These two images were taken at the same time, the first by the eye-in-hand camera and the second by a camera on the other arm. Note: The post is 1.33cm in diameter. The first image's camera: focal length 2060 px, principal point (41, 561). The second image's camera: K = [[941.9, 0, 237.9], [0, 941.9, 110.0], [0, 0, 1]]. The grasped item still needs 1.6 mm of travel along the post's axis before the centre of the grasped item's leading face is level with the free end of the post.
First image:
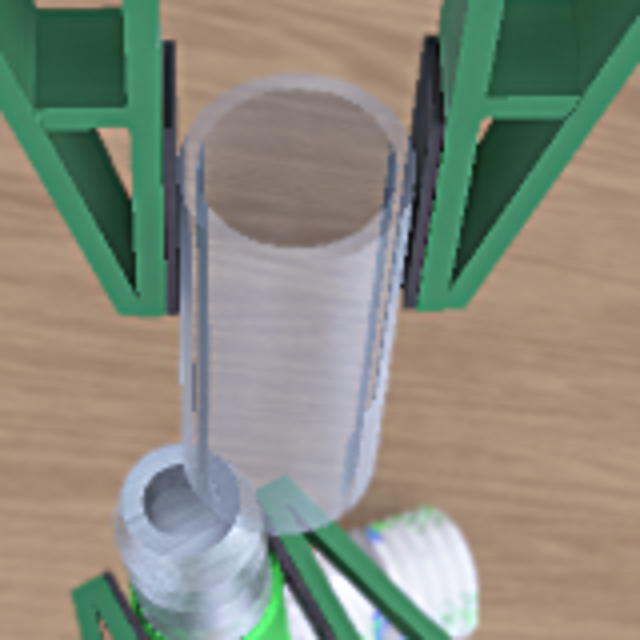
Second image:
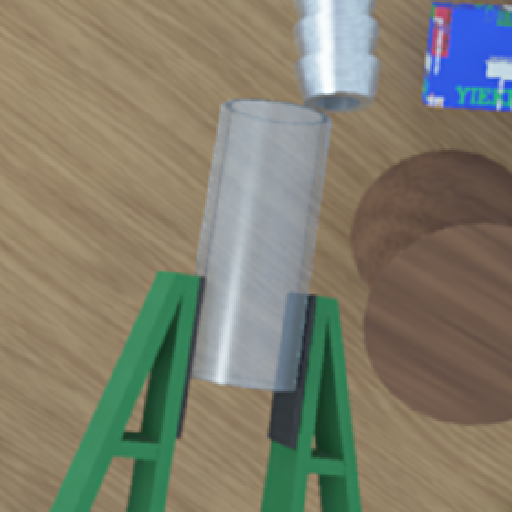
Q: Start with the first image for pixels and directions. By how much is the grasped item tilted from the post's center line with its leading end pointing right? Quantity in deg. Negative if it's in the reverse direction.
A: -7

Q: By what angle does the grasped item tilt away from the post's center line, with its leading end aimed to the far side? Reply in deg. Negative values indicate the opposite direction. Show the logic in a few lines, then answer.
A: If it were straight, the grasped item would be seen about 21° from end-on
It's seen about 30° from end-on
Its tail end leans 30 - 21 = 9° to the far side, so its leading end points to the near side
Final answer: -9

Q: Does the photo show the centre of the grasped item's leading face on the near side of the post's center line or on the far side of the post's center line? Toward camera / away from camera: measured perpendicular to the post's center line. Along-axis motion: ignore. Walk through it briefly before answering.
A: The first image: leading end at (278, 452), post at (180, 500)
The second image: leading end at (276, 112), post at (338, 103)
Let g be the gap along the axis, d the offset away from the first image's camera, and s the offset to the right in the first image
s ≈ 9.0 mm
In the first image it looks 1.7 mm out along the axis: 0.34 g + 0.94 d - 0.07 s = 1.7
In the second image it looks 1.1 mm out along the axis: 0.95 g + 0.29 d - 0.11 s = 1.1
Solving: g = 1.6 mm, d = 1.9 mm
Final answer: Far side
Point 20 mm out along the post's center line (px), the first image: (156, 414)
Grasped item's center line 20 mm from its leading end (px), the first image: (286, 321)
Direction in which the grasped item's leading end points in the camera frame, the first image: [0.07, 0.46, 0.89]
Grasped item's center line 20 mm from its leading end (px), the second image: (256, 246)
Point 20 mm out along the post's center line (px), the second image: (341, 235)
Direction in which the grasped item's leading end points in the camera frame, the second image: [0.15, -0.97, 0.20]
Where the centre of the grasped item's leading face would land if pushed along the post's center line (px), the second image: (276, 101)
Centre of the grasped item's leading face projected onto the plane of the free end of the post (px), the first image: (279, 458)
